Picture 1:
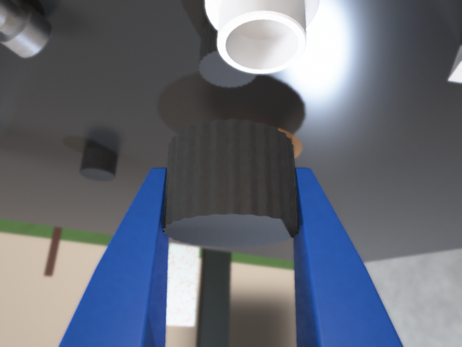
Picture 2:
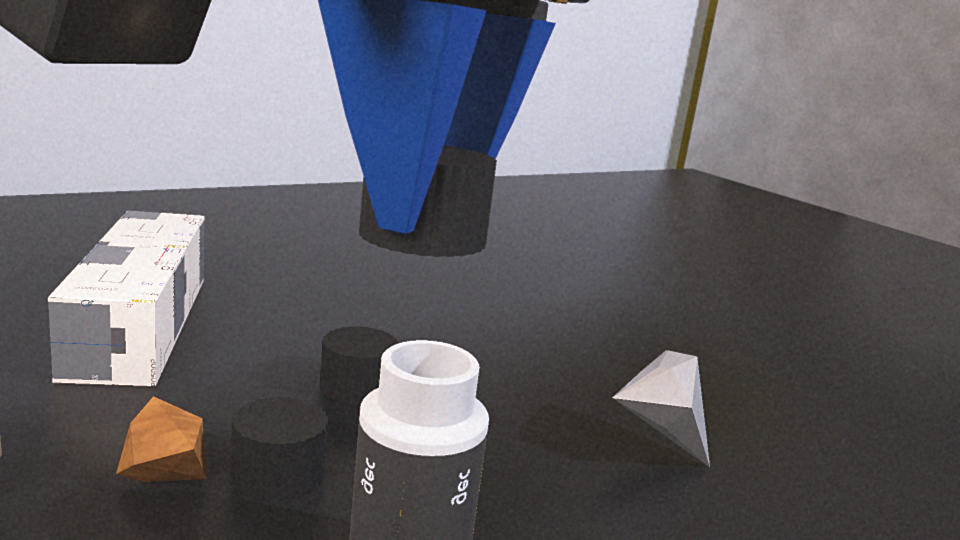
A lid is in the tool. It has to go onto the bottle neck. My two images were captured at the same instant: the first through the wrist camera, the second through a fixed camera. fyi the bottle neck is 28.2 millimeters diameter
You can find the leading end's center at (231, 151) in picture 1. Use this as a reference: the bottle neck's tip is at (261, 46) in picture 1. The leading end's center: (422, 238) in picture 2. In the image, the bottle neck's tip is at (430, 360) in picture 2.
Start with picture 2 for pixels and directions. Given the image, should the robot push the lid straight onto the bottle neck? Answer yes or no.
No. Tilt the lid's rear end 2 deg to the near side, pivoting on its leading end. Shift the lid 5.8 mm right and 6.7 mm to the far side. Then slide it straight on.
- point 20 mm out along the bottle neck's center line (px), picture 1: (261, 100)
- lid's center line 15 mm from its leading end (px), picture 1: (231, 203)
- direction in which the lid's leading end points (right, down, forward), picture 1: [0.00, -0.92, 0.39]
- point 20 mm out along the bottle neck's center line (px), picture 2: (438, 295)
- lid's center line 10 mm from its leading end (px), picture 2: (426, 201)
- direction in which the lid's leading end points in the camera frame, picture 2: [-0.12, 0.95, 0.29]
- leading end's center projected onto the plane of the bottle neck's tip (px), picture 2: (409, 368)
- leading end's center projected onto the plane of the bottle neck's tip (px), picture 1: (235, 40)
